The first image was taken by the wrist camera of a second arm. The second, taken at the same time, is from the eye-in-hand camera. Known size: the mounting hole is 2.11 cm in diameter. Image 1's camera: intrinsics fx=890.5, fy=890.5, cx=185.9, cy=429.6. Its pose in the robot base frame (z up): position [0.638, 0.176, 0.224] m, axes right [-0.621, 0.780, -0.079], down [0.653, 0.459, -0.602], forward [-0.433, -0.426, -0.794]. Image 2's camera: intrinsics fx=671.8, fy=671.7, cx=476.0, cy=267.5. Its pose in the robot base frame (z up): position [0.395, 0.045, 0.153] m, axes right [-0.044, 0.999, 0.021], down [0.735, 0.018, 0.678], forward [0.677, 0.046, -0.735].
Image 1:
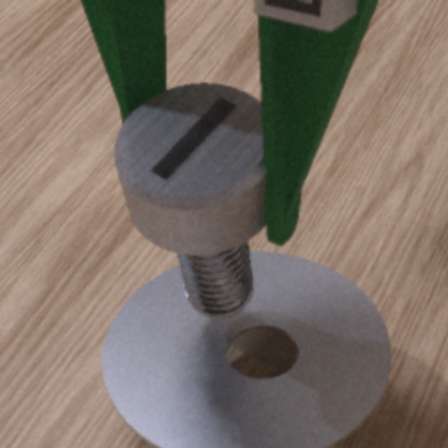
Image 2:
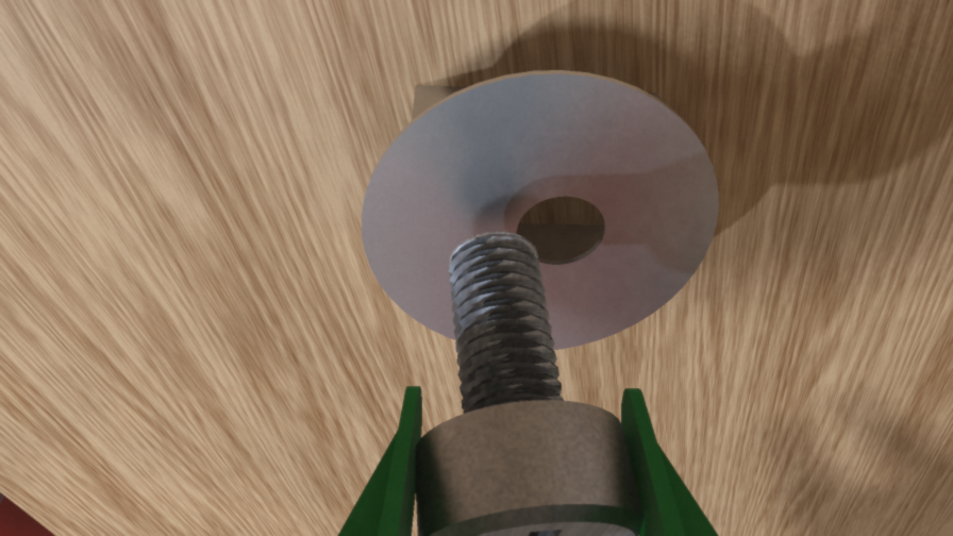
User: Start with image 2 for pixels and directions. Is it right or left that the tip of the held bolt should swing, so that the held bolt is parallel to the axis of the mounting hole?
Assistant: Right
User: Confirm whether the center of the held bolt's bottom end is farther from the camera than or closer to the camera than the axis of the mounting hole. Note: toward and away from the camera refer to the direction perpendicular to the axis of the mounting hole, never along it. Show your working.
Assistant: Image 2: tip at (492, 257), mounting hole at (560, 232)
Image 1: tip at (220, 291), mounting hole at (262, 351)
Let g be the gap along the axis, d the offset away from image 2's camera, and s the offset to the right in image 2
s ≈ -16.1 mm
In image 2 it looks 2.9 mm out along the axis: 0.65 g + 0.76 d + 0.06 s = 2.9
In image 1 it looks 17.7 mm out along the axis: 0.67 g - 0.67 d - 0.32 s = 17.7
Solving: g = 12.8 mm, d = -5.9 mm
=> Closer
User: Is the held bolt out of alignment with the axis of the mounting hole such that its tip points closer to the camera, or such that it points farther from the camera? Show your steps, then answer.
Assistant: If it were straight, the held bolt would be seen about 42° from end-on
It's seen about 53° from end-on
Its tail end leans 53 - 42 = 11° farther from the camera, so its tip points closer to the camera
=> Closer
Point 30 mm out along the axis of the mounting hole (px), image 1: (261, 275)
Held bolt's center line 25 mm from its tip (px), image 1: (211, 237)
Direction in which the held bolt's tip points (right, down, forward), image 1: [0.13, 0.43, 0.89]
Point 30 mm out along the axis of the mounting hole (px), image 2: (577, 325)
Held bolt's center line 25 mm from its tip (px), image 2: (506, 358)
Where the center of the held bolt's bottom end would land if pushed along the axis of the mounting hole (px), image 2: (490, 221)
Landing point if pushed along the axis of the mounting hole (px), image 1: (222, 322)
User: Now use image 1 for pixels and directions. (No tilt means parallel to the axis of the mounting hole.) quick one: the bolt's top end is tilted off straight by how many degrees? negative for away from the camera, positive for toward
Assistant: +12°
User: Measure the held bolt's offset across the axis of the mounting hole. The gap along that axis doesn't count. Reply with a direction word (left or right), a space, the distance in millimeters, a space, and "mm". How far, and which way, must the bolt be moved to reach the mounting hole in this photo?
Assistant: right 11.6 mm
